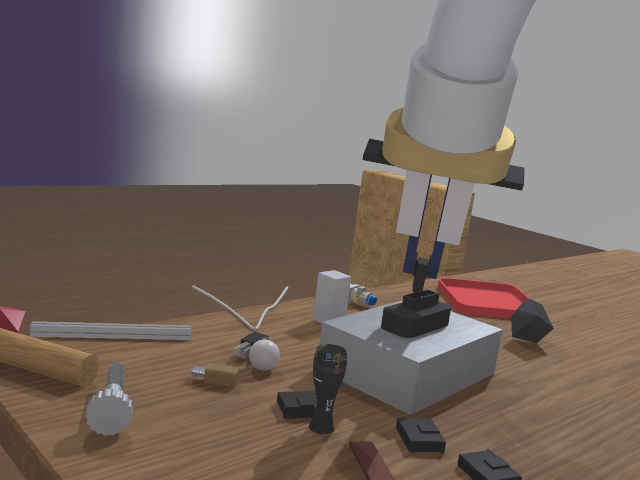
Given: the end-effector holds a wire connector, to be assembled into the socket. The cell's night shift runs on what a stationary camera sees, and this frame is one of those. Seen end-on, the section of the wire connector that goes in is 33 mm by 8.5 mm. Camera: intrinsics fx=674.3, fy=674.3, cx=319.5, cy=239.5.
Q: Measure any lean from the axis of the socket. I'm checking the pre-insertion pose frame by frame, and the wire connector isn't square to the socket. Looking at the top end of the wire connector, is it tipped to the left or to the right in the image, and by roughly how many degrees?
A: To the right, about 3°

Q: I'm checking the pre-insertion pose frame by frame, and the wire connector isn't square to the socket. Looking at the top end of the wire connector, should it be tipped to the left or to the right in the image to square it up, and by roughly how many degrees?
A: To the left, about 3°

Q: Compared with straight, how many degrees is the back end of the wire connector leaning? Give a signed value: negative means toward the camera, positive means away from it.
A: +4°

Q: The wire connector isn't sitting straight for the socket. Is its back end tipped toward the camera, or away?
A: Away

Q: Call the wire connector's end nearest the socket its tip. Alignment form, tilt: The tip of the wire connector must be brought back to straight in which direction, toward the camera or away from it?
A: The tip must be brought back 4° away from the camera.

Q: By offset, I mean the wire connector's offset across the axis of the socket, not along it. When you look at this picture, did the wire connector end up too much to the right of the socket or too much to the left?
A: left

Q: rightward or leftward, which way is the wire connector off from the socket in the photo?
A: leftward

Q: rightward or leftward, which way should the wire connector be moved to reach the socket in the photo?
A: rightward
